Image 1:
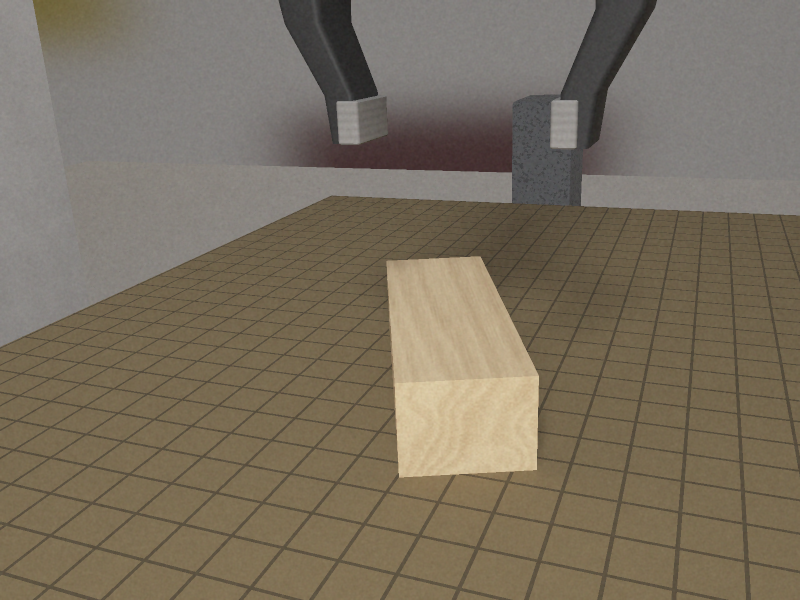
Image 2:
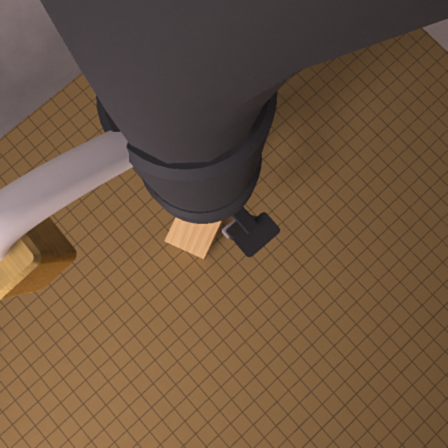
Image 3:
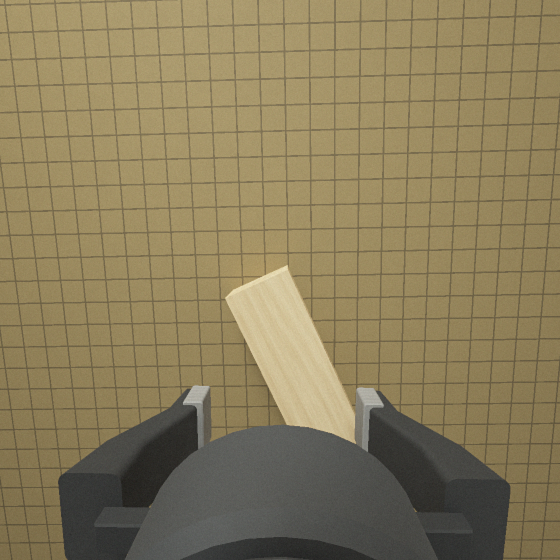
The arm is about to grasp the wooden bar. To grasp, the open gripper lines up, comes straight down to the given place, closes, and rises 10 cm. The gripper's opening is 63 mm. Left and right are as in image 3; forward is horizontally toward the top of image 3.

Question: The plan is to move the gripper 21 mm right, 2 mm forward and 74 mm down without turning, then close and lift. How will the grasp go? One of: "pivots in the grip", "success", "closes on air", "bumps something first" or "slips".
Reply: bumps something first

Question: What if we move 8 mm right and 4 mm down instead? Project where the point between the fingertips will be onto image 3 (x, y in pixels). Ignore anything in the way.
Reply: (300, 408)
